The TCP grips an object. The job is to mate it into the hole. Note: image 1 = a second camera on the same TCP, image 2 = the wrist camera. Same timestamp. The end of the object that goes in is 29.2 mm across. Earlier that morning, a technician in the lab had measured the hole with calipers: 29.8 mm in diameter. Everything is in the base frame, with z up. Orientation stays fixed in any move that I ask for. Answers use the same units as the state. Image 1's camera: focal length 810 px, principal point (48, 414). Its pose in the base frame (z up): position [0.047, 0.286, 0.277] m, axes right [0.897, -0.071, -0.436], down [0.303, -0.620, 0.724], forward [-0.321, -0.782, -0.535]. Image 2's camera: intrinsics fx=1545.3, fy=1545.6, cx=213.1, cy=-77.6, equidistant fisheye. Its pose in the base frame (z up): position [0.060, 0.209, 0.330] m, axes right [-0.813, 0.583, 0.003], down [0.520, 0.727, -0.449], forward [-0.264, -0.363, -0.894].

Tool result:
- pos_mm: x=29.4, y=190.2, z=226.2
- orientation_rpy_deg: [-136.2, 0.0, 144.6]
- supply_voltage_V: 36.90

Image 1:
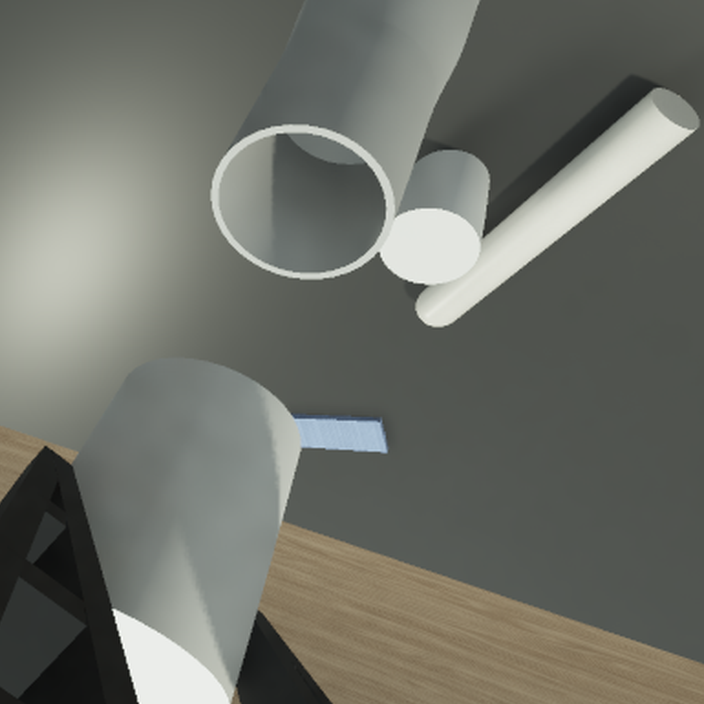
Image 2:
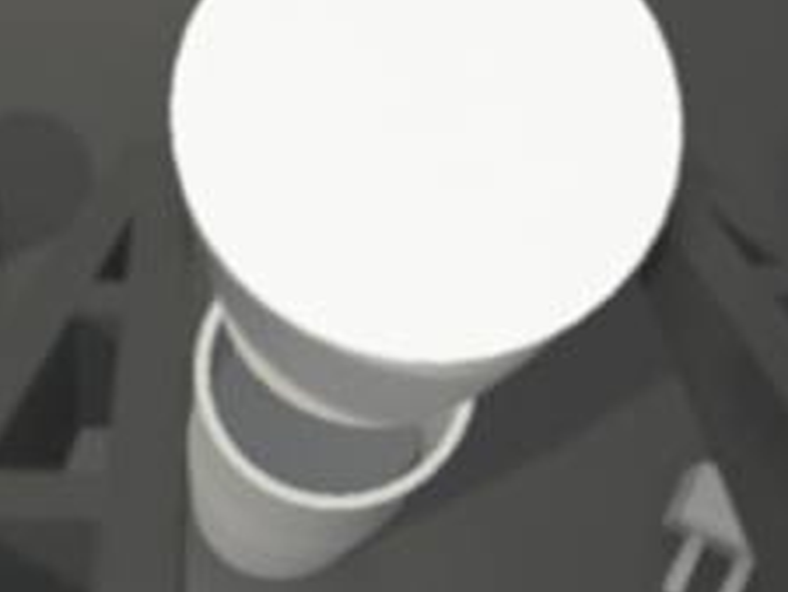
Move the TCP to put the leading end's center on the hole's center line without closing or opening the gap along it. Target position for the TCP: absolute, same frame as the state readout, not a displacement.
x=28.3, y=189.9, z=226.2

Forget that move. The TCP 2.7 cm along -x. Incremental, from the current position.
x=-27.0, y=0.0, z=0.0
